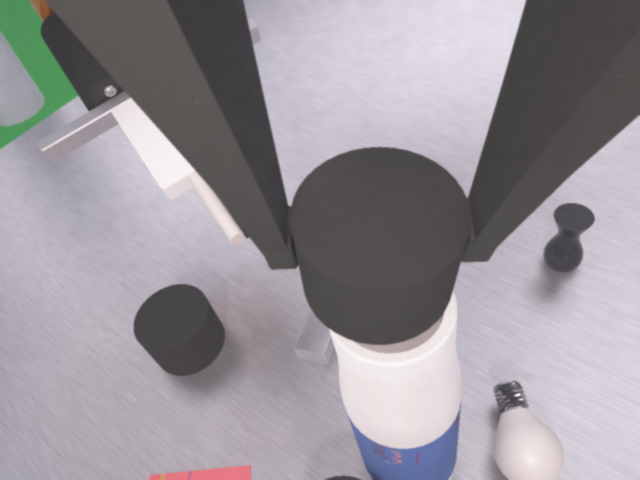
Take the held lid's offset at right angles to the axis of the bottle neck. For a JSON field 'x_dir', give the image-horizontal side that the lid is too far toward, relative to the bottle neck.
left
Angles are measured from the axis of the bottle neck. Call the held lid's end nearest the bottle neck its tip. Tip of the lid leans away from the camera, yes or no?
Yes
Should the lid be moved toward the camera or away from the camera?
toward the camera
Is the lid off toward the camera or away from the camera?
away from the camera
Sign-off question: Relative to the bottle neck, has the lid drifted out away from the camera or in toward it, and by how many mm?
Out away from the camera, 4.9 mm
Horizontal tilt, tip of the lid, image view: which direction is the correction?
Right
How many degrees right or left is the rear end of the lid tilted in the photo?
5° right.
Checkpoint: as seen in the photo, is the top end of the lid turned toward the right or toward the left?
right
